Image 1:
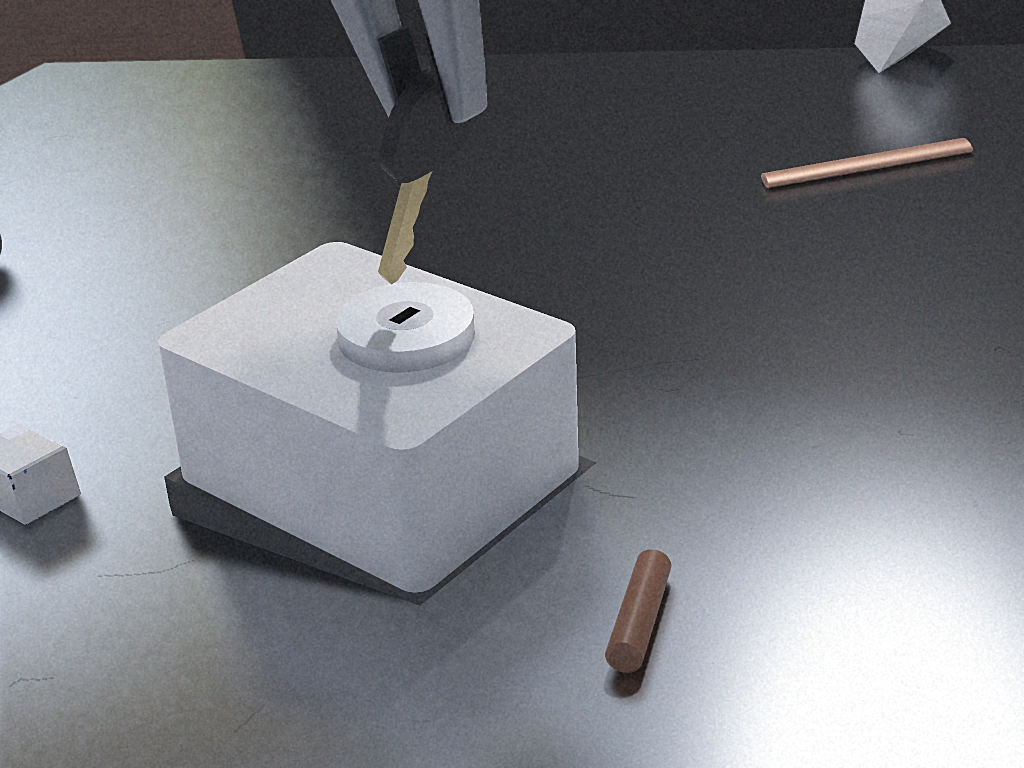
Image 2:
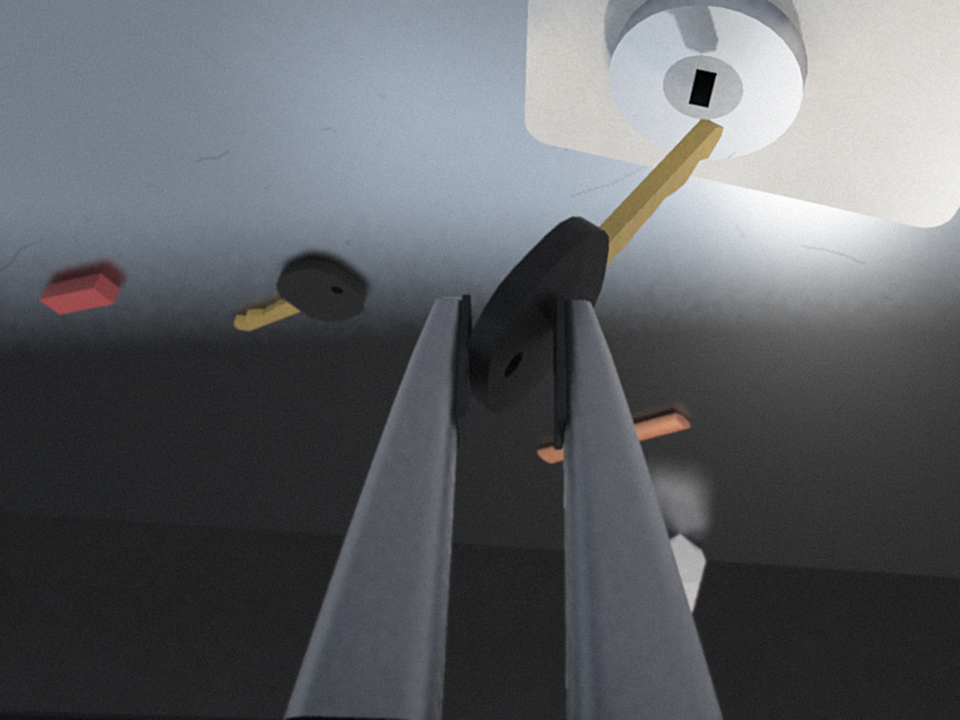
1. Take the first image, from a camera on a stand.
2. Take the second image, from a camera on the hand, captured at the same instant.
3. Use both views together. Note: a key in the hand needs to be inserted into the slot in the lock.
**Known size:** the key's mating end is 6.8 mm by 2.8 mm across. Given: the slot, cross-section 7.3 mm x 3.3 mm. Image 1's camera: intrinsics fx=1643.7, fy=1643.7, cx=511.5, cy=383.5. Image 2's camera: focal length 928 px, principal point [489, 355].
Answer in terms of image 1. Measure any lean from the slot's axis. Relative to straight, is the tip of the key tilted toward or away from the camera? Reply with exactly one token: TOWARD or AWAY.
AWAY
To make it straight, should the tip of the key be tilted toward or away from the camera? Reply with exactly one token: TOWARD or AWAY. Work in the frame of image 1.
TOWARD
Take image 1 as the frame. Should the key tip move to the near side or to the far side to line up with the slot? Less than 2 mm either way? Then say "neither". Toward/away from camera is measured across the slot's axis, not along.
near side
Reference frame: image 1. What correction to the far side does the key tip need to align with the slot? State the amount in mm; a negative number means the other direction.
-2
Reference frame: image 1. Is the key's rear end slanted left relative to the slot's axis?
no
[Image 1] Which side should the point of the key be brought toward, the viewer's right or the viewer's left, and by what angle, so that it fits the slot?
The viewer's right, 15.4°
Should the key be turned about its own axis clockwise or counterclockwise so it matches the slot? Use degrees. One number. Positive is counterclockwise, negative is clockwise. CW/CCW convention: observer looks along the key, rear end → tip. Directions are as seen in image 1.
0.0
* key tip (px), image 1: [389, 279]
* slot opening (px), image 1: [404, 315]
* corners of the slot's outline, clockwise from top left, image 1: [388, 320], [410, 306], [421, 310], [399, 324]
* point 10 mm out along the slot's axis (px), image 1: [401, 276]
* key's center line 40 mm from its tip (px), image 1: [428, 137]
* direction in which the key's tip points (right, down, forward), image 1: [-0.25, 0.68, 0.69]
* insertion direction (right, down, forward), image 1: [0.04, 0.84, 0.54]
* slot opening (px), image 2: [702, 88]
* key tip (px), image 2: [714, 128]
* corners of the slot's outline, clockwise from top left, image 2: [696, 68], [717, 72], [708, 107], [688, 103]
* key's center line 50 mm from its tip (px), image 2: [515, 342]
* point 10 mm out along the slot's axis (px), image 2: [690, 131]
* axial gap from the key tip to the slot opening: 8 mm
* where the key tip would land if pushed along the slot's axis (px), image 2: [724, 92]
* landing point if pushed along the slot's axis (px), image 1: [392, 311]
